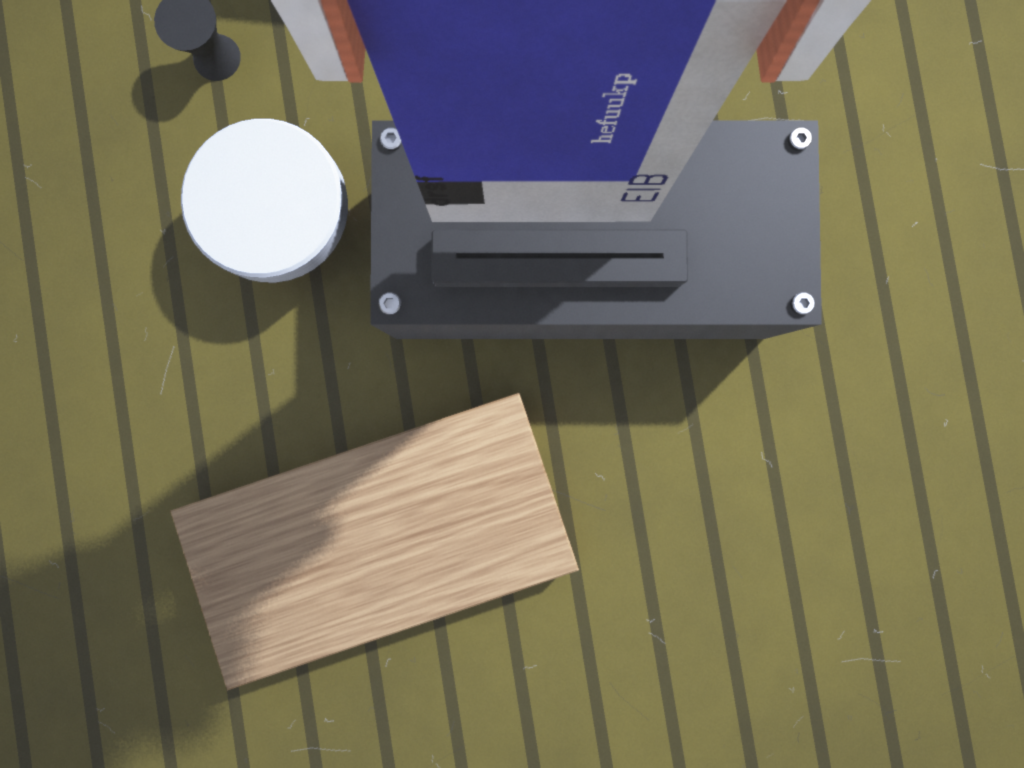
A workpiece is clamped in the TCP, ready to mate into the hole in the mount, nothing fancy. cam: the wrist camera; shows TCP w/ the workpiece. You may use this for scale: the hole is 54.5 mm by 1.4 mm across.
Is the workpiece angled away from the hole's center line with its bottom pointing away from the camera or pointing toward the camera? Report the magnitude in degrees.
Toward, 3°
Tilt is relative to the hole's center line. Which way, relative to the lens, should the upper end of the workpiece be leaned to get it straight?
Toward the lens
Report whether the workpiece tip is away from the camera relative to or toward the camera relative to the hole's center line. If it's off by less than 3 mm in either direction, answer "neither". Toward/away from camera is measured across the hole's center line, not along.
Away
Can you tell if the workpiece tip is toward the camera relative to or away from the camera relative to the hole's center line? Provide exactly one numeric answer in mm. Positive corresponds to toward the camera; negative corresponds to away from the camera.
-5
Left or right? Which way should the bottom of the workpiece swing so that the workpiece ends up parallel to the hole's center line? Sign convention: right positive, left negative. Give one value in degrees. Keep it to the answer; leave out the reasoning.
-1
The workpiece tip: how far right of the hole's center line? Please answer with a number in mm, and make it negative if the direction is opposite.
-7
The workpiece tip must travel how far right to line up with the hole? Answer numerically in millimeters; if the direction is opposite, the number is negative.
7
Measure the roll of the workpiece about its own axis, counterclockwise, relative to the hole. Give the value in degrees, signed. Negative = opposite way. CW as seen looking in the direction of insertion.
0
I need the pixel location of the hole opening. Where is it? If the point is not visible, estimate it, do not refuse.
(559, 255)
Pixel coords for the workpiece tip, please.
(541, 220)
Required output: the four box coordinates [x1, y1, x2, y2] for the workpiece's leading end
[437, 218, 644, 222]
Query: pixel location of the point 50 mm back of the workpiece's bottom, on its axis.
(554, 108)
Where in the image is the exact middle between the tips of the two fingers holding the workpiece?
(561, 66)
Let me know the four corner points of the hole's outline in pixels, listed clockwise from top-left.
(459, 253), (660, 253), (660, 258), (459, 258)
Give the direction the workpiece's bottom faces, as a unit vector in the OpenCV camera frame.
[0.01, 0.09, 1.00]
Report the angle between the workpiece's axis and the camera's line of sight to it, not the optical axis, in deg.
21°
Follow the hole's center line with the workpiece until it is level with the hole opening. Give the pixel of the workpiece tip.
(539, 230)
